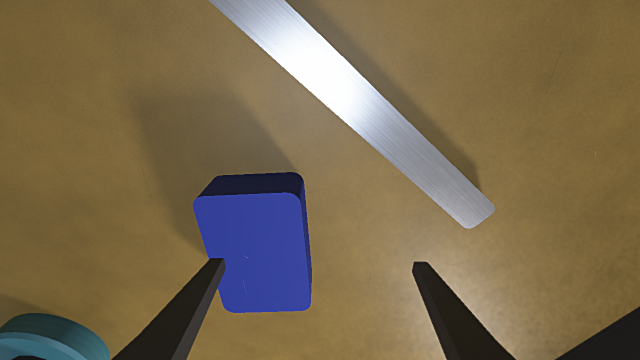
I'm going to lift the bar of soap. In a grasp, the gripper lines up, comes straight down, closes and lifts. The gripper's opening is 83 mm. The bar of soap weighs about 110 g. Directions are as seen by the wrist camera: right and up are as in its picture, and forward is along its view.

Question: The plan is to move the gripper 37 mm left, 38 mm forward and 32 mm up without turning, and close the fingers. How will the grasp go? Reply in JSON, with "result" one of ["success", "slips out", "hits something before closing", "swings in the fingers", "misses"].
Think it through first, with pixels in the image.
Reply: Open fingertips: [186, 188] and [327, 190]
Their height above the table: 12 mm
Way in: clear.
The fingers overlap it by 15 mm from their tips.
Width at the pads: 58 mm
Once gripped, the pads press on it about 5° from head-on.
Weight: about 110 g
Center of mass: [262, 245], 42 mm horizontally from the middle of where it's gripped
The pads can hold that.
Answer: {"result": "success"}
